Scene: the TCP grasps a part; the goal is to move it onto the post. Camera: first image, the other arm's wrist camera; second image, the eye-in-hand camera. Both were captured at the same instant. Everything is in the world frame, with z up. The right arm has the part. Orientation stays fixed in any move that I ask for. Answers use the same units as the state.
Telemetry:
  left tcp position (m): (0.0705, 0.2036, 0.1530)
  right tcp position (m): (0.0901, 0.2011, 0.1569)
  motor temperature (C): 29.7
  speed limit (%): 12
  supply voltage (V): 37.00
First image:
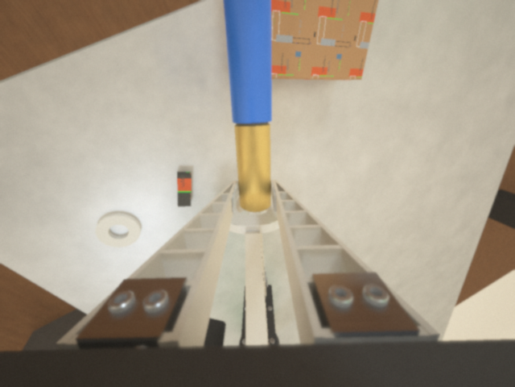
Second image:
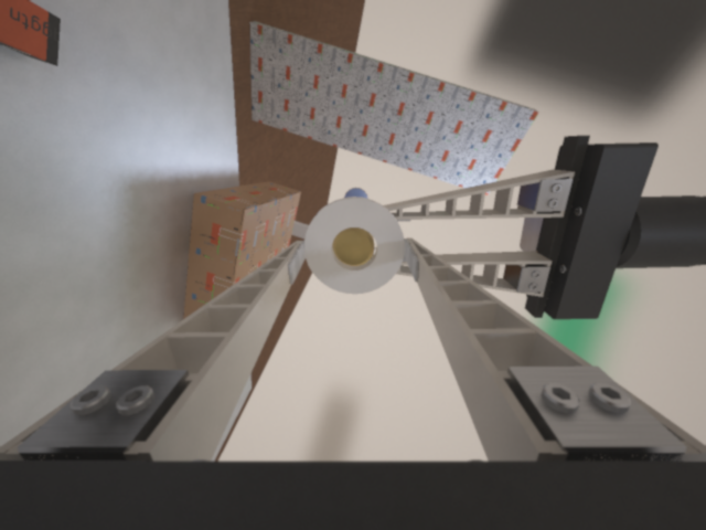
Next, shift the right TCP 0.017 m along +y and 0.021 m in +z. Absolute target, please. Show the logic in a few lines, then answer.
Now at (0.0901, 0.2011, 0.1569)
Move by (0.0000, 0.0170, 0.0210)
x: 0.0901 + 0.0000 = 0.0901
y: 0.2011 + 0.0170 = 0.2181
z: 0.1569 + 0.0210 = 0.1779
Final answer: (0.0901, 0.2181, 0.1779)
